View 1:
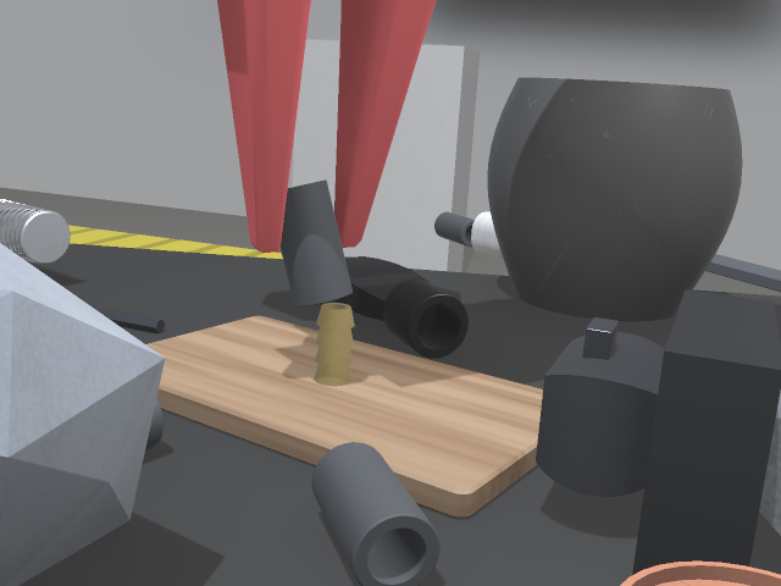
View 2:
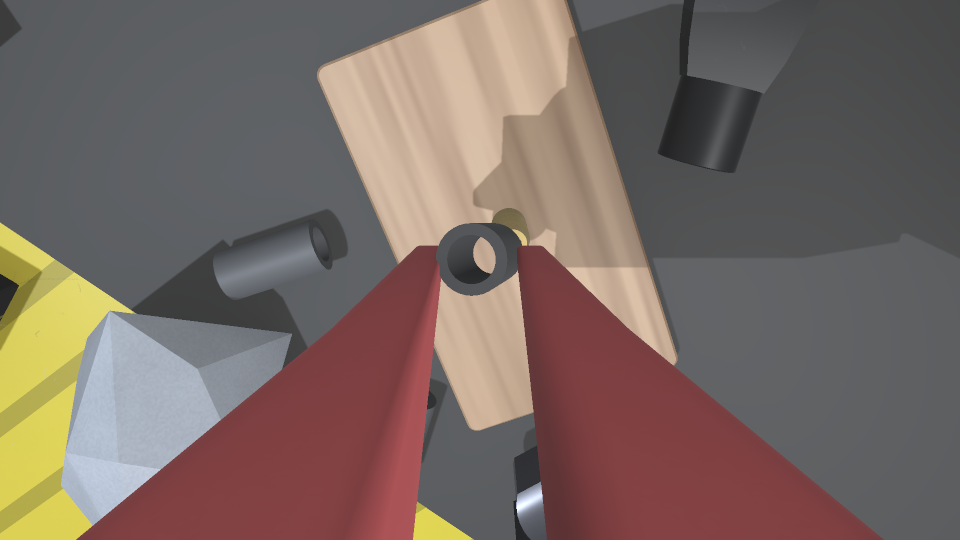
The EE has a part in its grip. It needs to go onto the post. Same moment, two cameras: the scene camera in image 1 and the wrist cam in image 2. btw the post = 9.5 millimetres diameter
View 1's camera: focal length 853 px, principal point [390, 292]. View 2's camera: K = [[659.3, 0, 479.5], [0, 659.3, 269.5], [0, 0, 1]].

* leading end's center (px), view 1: [323, 299]
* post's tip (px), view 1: [336, 306]
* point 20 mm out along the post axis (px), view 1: [340, 226]
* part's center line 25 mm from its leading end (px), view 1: [299, 198]
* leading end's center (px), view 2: [493, 253]
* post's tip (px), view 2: [512, 244]
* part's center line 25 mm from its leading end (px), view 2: [473, 258]
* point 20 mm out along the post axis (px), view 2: [516, 269]
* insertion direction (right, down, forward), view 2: [0.00, -0.31, 0.95]
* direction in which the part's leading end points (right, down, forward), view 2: [0.18, -0.07, 0.98]
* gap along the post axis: 2.6 mm
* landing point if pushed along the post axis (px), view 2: [493, 250]
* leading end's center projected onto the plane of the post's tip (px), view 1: [323, 309]

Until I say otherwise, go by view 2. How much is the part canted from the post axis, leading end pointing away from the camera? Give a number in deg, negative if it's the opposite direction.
15

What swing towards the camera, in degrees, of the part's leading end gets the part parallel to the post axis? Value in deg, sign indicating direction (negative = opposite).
15

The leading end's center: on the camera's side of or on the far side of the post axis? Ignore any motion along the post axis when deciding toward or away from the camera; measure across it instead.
far side

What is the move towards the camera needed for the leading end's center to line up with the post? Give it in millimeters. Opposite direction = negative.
1.0

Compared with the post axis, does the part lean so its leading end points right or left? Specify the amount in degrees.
right, 8°

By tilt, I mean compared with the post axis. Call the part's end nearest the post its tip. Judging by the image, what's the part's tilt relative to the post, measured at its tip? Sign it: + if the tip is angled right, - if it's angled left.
8°

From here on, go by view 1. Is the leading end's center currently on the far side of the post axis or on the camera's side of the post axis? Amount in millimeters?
camera's side, 3.8 mm

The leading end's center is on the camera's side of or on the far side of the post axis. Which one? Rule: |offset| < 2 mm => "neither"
camera's side
